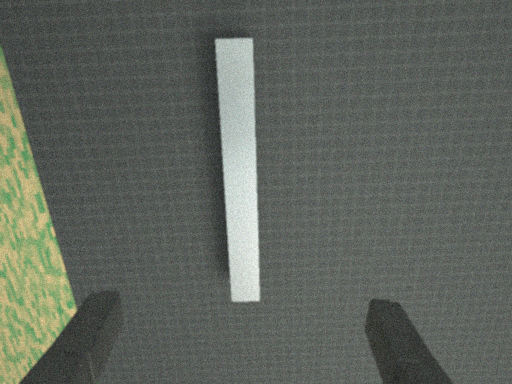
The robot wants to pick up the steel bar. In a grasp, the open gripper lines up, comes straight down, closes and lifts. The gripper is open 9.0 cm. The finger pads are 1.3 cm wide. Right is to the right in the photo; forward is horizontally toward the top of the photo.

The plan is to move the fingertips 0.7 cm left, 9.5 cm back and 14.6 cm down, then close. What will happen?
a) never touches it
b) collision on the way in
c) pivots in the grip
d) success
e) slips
c

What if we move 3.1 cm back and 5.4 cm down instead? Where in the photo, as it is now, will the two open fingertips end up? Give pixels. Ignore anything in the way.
(163, 284) and (333, 290)

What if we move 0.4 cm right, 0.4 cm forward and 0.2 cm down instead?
(134, 294) and (377, 302)

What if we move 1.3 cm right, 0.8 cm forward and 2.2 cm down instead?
(167, 256) and (385, 263)

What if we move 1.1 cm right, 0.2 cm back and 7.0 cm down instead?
(185, 221) and (352, 227)

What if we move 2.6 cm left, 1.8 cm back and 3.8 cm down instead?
(98, 283) and (287, 289)

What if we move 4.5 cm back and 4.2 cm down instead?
(160, 321) and (335, 326)
